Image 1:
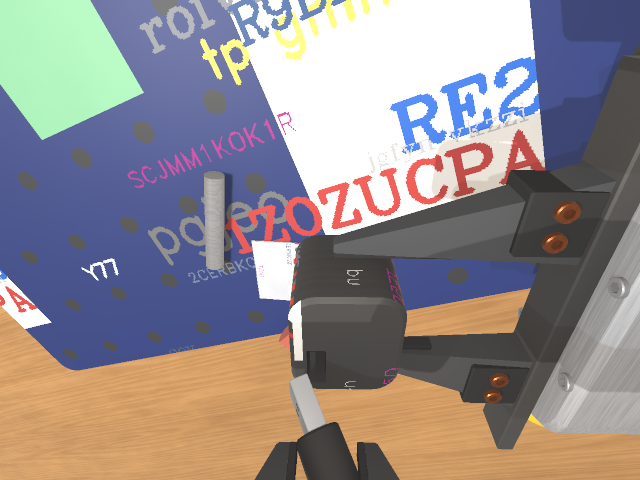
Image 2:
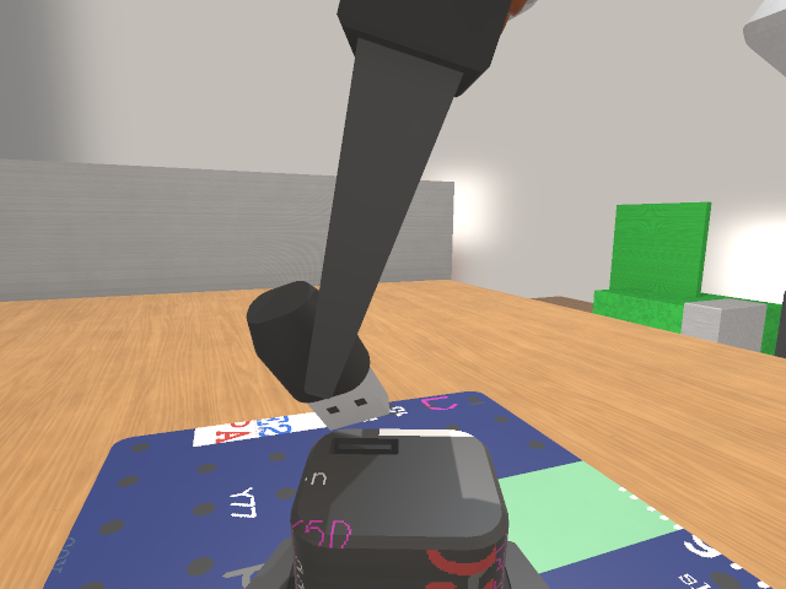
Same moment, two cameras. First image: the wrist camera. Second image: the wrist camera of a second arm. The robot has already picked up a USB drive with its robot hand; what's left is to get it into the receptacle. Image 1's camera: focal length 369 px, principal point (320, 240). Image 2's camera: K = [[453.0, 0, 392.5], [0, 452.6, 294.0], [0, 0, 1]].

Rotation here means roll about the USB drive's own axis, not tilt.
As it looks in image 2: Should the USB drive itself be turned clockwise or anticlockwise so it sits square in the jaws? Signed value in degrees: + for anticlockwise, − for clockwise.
+4.6
